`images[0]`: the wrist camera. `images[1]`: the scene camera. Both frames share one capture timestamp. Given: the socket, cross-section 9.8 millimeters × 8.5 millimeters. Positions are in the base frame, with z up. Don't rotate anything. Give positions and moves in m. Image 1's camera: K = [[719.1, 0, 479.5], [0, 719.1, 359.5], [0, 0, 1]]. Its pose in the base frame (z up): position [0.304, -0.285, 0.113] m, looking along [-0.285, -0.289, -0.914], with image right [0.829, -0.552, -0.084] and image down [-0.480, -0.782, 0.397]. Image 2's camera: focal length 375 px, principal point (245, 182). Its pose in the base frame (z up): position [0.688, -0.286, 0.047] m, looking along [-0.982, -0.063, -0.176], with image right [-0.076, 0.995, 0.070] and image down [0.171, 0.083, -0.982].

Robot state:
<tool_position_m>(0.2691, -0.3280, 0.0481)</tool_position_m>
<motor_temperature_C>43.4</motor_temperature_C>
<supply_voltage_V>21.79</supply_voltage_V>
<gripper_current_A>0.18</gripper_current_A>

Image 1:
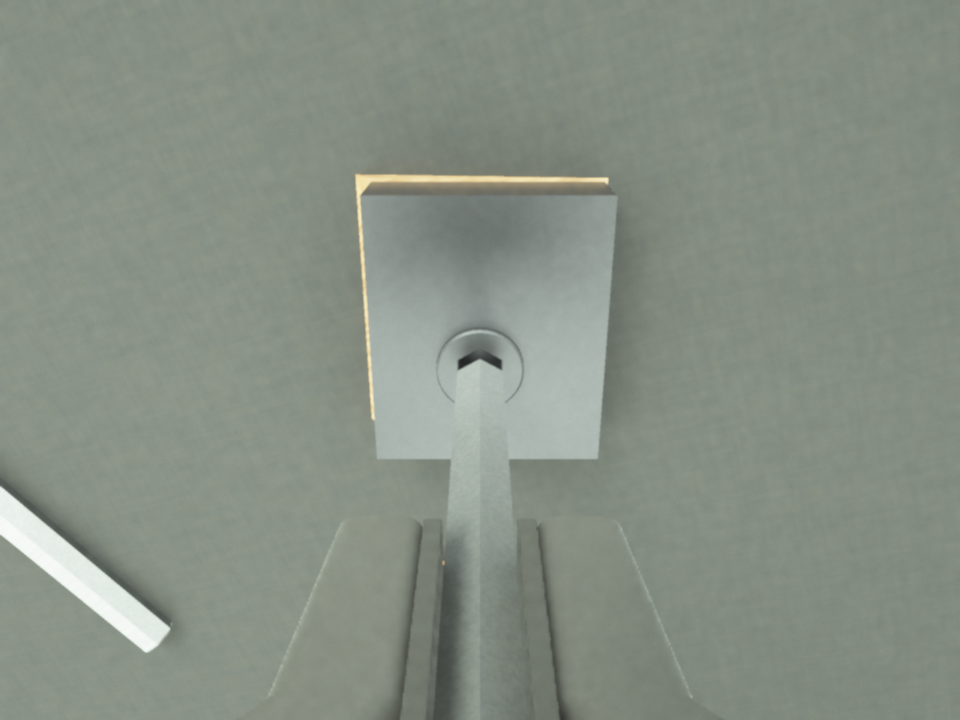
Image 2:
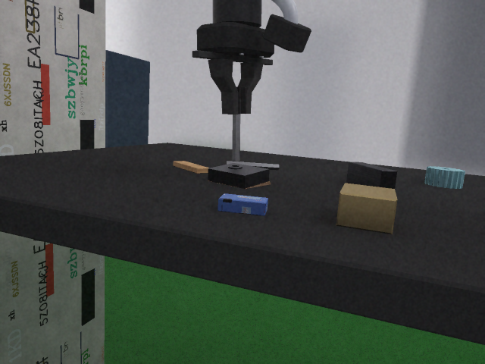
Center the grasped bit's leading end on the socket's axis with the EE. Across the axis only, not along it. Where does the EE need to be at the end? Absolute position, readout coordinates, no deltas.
(0.2686, -0.3288, 0.0481)
